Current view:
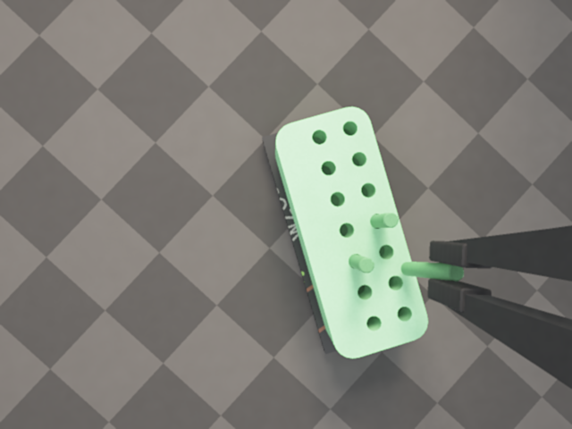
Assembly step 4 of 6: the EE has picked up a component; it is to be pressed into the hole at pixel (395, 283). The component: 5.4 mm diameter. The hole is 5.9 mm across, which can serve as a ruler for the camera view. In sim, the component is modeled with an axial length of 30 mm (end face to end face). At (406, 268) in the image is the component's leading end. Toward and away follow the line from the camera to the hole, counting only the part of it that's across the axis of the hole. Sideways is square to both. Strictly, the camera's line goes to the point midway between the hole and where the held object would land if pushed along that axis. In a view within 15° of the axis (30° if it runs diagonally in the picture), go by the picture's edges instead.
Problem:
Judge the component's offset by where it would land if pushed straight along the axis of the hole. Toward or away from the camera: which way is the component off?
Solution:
Away from the camera
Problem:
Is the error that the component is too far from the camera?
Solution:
Yes
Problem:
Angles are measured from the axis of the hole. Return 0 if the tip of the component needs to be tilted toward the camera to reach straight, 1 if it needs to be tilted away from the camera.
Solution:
1
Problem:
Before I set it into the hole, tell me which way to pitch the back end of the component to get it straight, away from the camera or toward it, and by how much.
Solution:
Toward the camera by 8.1°
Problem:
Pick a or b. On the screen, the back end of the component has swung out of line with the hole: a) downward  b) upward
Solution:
b
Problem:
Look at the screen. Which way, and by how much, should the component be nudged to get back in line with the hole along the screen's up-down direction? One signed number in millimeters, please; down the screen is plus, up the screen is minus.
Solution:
+7 mm
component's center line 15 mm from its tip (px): (429, 270)
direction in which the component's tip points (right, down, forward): [-0.21, 0.08, 0.97]
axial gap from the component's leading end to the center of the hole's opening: 4 mm
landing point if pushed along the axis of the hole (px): (403, 267)
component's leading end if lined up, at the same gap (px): (398, 284)
